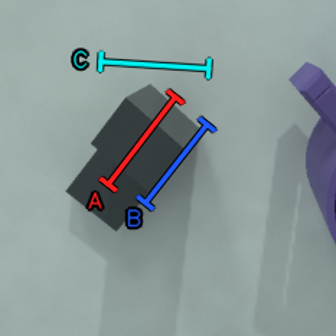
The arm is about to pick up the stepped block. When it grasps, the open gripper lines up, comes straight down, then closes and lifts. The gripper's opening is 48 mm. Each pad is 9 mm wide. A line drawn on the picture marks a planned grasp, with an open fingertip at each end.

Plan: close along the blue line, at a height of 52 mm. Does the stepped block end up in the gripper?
Yes.
